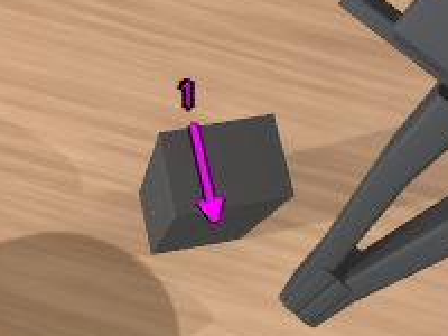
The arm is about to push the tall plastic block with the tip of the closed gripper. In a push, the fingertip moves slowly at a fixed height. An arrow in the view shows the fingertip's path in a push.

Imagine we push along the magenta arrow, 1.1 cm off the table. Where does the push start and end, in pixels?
From [193, 126] to [214, 218]

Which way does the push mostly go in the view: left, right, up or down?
down

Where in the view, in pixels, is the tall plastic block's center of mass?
[204, 193]

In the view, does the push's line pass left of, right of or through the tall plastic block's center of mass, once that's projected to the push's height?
Right of it

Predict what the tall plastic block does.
It slides, and turns clockwise by about 55° (seen from above).
